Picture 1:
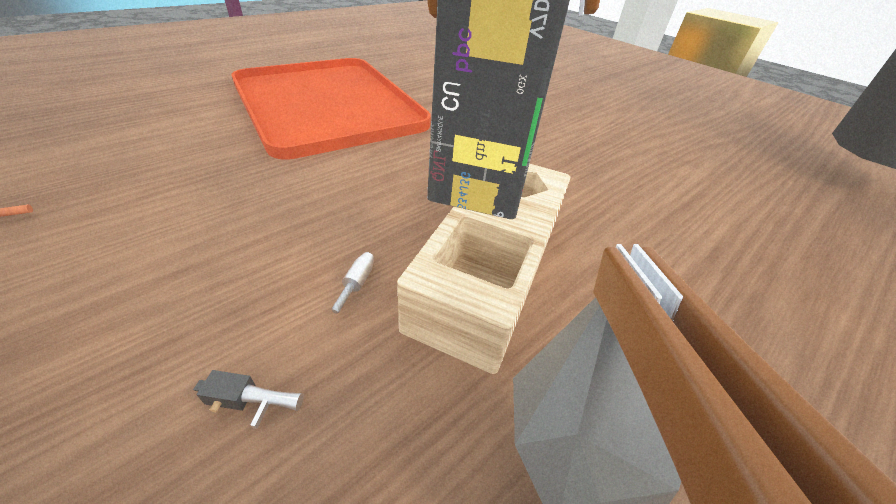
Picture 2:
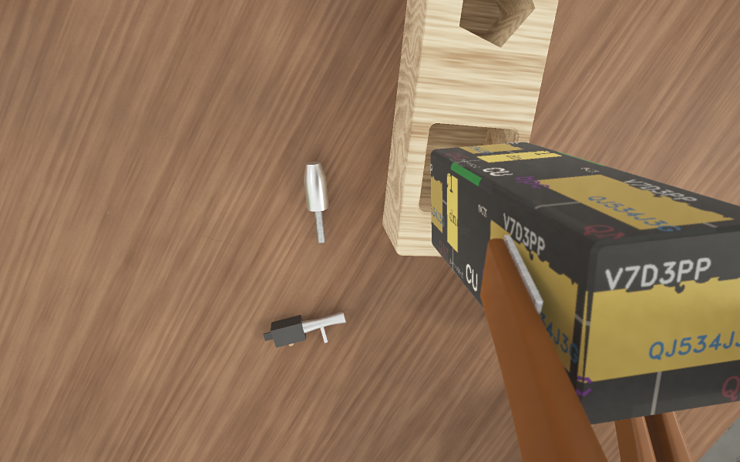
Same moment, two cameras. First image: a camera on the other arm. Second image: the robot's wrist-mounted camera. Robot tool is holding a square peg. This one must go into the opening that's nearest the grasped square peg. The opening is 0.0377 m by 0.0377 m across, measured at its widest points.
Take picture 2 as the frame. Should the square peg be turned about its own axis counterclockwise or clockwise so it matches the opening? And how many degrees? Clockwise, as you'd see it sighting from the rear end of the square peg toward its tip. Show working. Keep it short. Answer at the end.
Across its tip, its midline runs from (478, 239) to (479, 147)
Matched to the opening, that would run from (471, 239) to (486, 147)
So it's rolled about 9° counterclockwise
Answer: 9° clockwise
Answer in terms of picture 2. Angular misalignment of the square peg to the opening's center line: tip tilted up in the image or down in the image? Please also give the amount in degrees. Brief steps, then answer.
Tip at (478, 195)
50 mm back along its center line: (549, 242)
If it were straight, that would be at (549, 248)
The difference has a component of 6.3 px up in the image
At about 3.63 px/mm, that's 6.3 / 3.63 = 1.7 mm
Its rear end leans asin(1.7 / 50) = 2° that way, so its tip points down in the image
Answer: 2° down
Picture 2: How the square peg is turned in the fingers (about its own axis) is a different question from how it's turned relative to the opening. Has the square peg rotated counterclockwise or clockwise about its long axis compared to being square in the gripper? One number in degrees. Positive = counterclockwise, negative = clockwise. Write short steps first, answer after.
Across its tip, its midline runs from (478, 239) to (479, 147)
Square in the fingers, that would run from (475, 239) to (482, 147)
So it's rolled about 3° counterclockwise
Answer: 3
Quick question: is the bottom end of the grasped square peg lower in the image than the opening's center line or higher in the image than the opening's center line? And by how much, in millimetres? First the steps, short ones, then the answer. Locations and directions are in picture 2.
Tip at (478, 195), opening at (467, 171)
Gap along the axis ≈ 32.3 mm
Pushed straight in, it lands at (451, 173)
Its miss has a component of 1.6 px down in the image
Scale that way ≈ 2.33 px/mm
Offset = 1.6 / 2.33 = 0.7 mm
Answer: 0.7 mm lower
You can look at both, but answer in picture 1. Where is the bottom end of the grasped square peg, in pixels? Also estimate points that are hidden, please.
(479, 188)
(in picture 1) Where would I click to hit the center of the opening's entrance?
(485, 247)
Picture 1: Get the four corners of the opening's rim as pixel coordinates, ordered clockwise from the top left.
(464, 214), (533, 237), (511, 288), (432, 259)
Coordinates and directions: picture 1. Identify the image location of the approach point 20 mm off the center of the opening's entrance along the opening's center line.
(491, 214)
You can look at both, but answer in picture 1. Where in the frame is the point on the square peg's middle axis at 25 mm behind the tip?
(487, 131)
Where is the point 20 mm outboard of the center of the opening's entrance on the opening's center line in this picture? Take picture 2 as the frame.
(485, 183)
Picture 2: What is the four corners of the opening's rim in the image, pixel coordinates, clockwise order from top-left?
(430, 122), (518, 130), (501, 216), (418, 212)
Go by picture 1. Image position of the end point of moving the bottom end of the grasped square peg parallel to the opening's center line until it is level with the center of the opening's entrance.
(470, 244)
